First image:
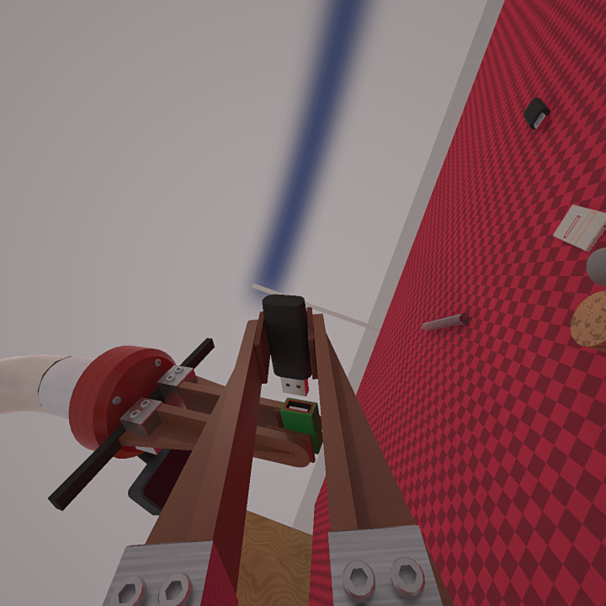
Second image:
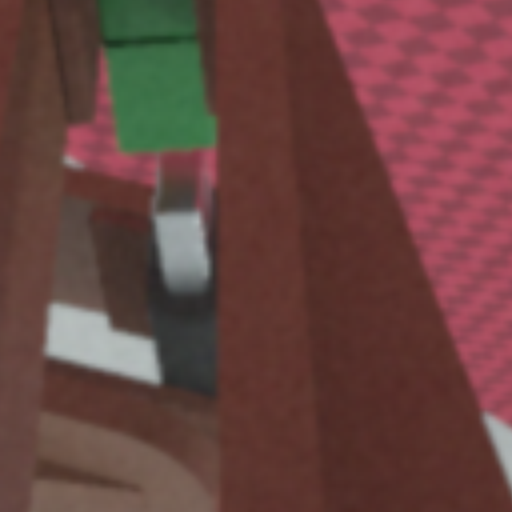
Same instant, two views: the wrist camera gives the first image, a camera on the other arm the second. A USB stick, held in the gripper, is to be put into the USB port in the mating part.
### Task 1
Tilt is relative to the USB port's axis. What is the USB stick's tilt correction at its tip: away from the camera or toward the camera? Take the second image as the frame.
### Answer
The tip needs 2° away from the camera.
